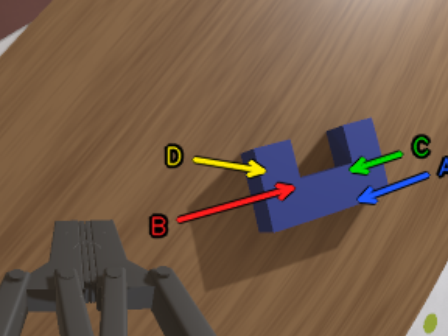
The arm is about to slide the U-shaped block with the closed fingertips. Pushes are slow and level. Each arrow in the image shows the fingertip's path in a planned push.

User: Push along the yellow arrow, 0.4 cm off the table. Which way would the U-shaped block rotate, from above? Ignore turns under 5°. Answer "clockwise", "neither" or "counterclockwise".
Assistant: neither
